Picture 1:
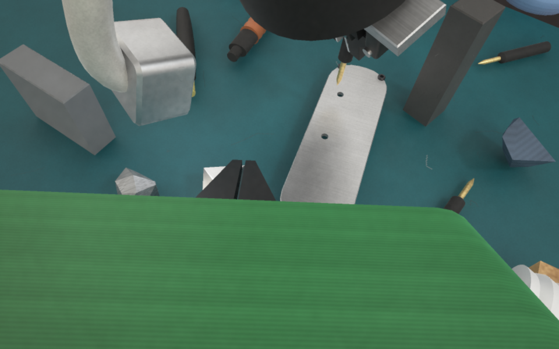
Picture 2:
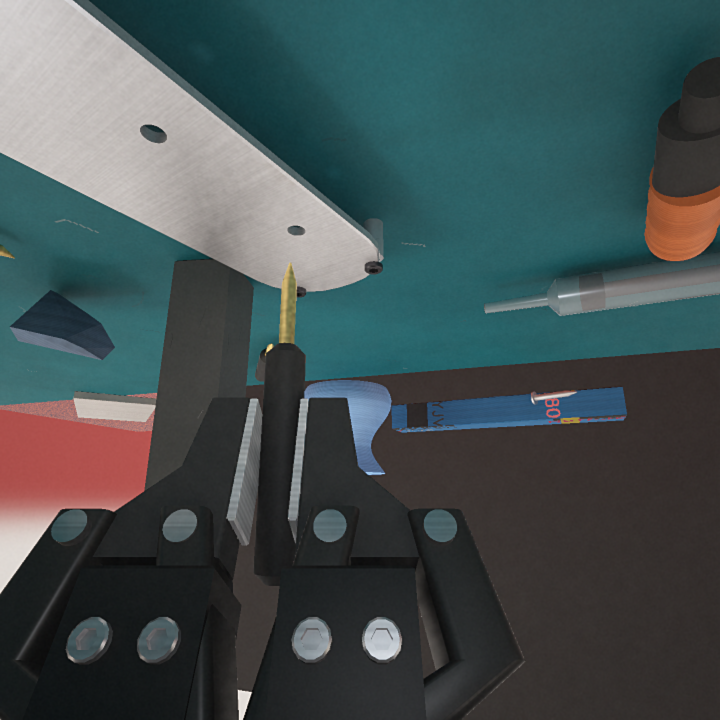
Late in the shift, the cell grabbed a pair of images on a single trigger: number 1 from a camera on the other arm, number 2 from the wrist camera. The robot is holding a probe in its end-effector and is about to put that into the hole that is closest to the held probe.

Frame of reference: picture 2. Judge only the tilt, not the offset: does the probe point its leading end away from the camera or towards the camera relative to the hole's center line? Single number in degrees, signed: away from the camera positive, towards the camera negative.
-3
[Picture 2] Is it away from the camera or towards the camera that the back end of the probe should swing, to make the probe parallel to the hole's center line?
towards
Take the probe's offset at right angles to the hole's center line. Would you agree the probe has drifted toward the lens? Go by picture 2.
Yes
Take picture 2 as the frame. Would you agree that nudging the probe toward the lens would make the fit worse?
Yes
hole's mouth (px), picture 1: [340, 94]
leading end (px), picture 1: [337, 85]
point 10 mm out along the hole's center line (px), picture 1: [343, 82]
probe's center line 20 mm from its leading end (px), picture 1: [345, 56]
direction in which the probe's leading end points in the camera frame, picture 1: [-0.09, 0.56, 0.83]
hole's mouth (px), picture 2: [296, 230]
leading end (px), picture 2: [290, 262]
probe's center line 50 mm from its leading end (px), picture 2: [277, 526]
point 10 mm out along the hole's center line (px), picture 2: [294, 272]
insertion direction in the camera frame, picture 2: [0.00, -0.96, 0.28]
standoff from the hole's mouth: 10.3 mm
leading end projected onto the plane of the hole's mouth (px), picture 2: [292, 217]
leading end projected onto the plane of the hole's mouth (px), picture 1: [334, 97]
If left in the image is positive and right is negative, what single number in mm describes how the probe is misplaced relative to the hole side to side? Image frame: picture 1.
+2.9 mm
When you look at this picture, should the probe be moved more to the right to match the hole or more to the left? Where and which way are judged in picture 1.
right
